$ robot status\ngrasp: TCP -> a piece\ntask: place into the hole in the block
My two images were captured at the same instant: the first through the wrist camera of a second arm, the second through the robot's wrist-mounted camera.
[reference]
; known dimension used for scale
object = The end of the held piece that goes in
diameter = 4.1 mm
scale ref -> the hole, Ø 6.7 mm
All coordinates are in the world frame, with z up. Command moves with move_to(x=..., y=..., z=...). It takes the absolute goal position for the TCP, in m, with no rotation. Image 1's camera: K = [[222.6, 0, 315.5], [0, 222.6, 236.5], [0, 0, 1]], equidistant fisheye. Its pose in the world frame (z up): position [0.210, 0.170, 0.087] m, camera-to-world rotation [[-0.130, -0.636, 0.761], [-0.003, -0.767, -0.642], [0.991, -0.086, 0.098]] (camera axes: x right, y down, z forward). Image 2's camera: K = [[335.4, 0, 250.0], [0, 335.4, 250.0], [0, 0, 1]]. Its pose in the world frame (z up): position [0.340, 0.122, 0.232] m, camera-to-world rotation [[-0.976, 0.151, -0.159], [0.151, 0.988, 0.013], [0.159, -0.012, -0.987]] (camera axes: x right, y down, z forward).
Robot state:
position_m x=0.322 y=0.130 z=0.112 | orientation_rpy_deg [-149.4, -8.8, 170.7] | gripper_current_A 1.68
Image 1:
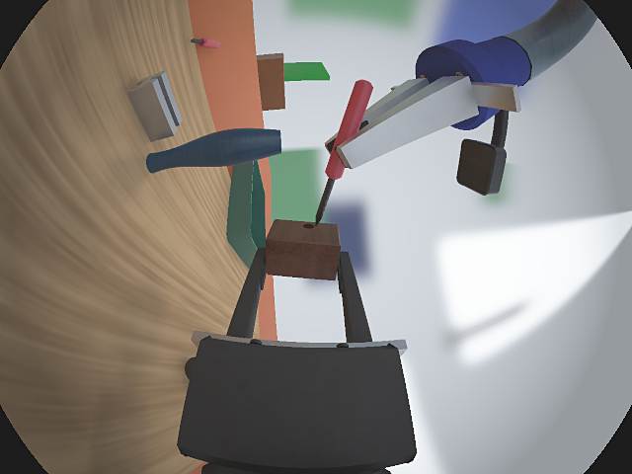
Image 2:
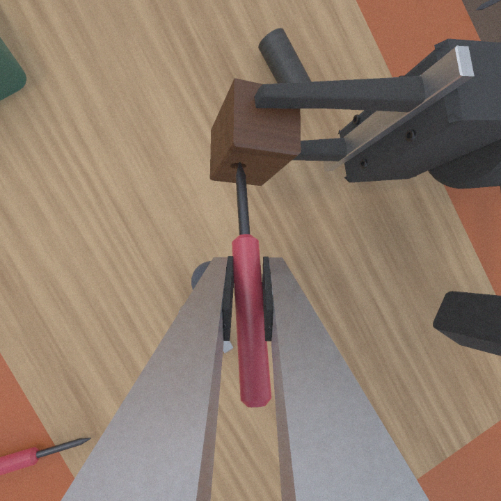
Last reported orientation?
[-149.4, -8.8, 170.7]

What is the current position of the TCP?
x=0.322 y=0.130 z=0.112
